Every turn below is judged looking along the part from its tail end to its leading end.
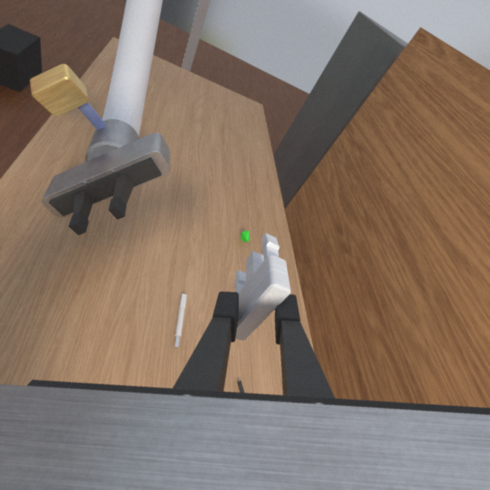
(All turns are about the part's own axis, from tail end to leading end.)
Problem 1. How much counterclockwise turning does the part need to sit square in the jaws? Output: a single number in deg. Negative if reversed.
+29.2
